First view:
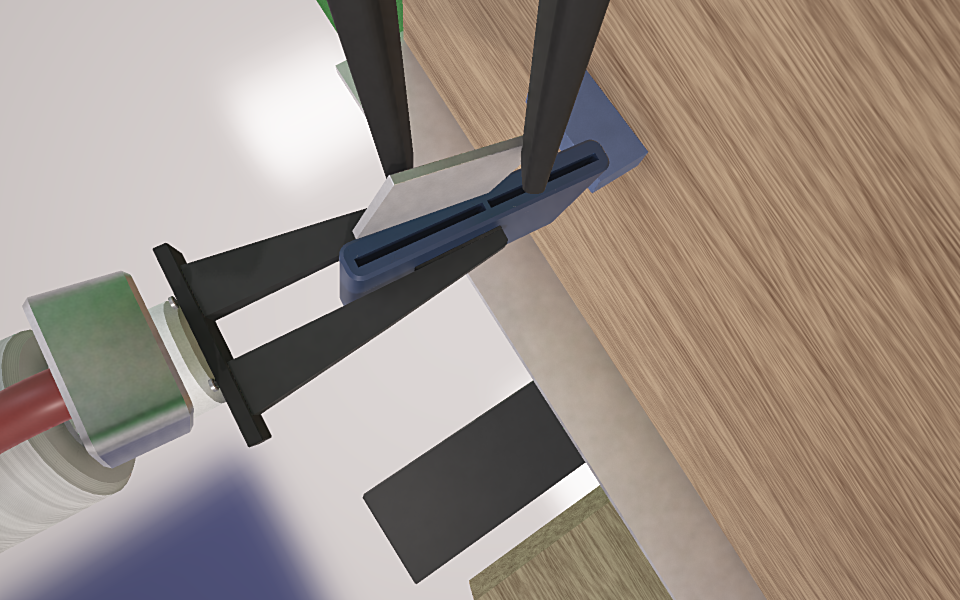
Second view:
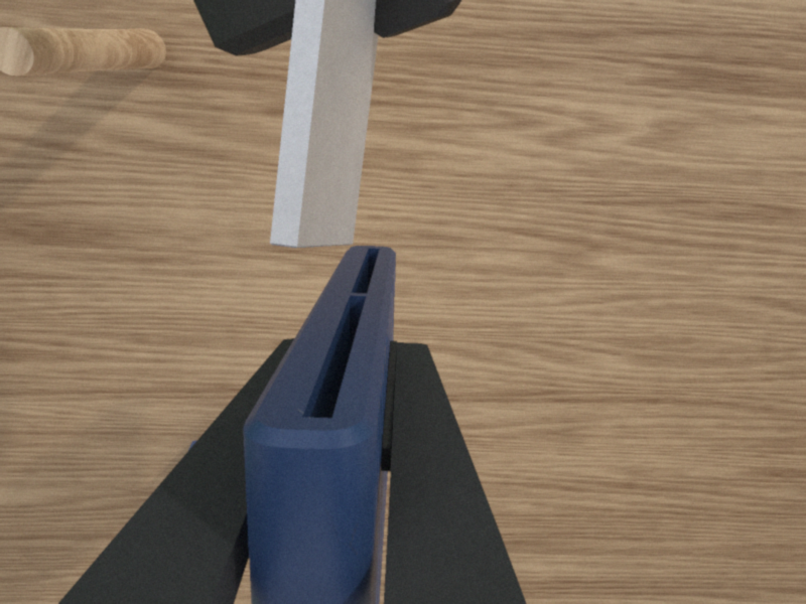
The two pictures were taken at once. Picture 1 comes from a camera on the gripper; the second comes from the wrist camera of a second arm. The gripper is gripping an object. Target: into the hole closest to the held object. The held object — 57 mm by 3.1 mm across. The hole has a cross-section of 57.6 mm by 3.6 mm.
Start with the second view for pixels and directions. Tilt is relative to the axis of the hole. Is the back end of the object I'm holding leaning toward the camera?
No.
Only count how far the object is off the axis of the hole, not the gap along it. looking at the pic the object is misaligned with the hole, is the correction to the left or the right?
to the right
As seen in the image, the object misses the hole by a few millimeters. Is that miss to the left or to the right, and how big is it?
To the left, 3.3 mm
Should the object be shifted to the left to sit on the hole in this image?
No
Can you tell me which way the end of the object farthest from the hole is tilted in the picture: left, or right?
Right
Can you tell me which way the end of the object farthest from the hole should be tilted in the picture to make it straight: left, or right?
Left
